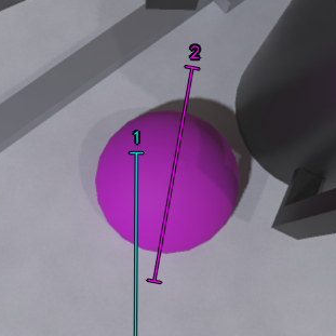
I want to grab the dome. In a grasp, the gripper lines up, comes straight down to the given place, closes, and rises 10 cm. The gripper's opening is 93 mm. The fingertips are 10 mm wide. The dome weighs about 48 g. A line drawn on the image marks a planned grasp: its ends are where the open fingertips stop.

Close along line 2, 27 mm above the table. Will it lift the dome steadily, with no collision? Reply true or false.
false
